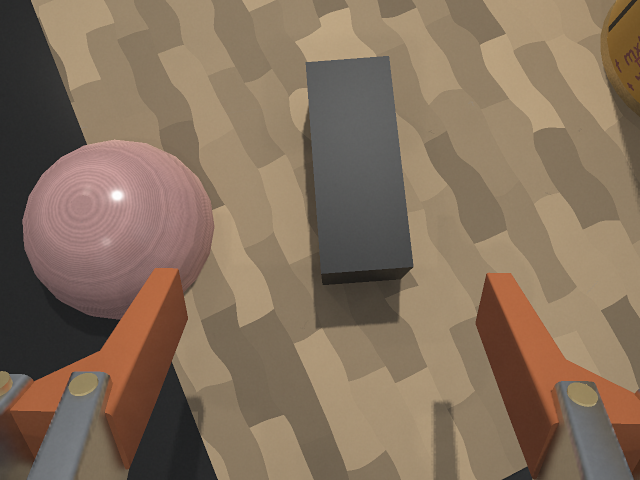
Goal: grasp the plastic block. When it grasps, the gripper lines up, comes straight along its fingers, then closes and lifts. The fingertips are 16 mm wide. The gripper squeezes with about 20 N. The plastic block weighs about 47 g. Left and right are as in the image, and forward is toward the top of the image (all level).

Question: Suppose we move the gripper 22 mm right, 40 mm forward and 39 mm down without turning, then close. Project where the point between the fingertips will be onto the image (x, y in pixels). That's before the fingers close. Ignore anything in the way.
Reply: [396, 189]

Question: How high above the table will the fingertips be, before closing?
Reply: 13 mm

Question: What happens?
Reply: It's held firmly, and lifts cleanly.
